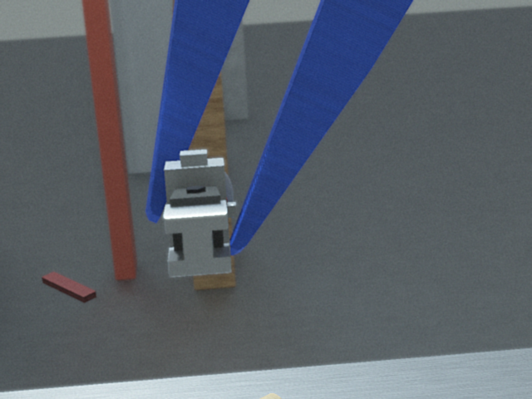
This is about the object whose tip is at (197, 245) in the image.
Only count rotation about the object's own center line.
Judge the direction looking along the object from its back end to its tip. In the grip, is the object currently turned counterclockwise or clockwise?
clockwise
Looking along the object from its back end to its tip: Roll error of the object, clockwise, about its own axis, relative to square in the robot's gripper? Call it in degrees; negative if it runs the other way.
28
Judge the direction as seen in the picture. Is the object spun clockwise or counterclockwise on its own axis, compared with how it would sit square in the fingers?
counterclockwise
